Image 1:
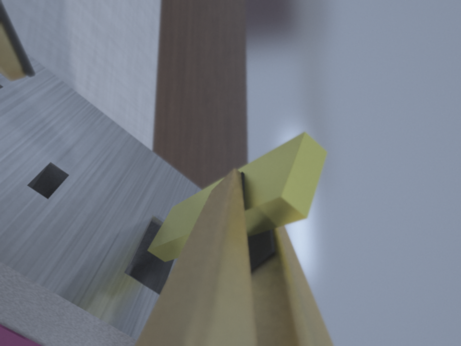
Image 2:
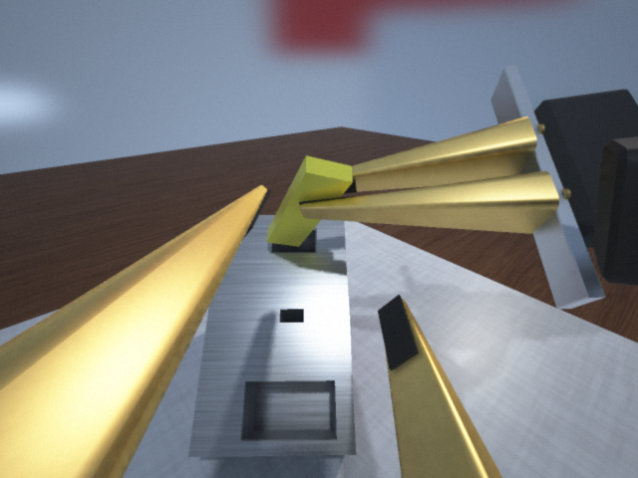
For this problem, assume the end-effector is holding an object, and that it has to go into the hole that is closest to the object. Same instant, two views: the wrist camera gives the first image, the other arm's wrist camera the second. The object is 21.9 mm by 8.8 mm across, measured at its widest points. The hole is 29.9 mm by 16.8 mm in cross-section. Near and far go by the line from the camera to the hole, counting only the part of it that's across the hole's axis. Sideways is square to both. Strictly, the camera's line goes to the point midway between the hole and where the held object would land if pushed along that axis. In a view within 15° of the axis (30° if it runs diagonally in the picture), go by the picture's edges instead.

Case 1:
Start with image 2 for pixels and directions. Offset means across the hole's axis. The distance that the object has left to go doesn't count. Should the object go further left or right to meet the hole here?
right

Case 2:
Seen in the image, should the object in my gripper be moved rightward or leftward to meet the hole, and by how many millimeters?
Rightward, 6.6 mm

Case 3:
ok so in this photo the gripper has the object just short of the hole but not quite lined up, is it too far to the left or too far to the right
too far to the left

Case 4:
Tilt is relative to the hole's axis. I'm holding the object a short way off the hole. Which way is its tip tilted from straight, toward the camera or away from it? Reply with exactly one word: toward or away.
away

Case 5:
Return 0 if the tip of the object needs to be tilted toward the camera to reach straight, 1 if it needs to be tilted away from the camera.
0

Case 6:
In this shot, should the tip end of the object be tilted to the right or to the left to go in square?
It should be tilted to the right.

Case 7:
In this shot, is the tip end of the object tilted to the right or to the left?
It's tilted to the left.

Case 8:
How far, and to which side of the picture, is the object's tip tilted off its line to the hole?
20° to the left
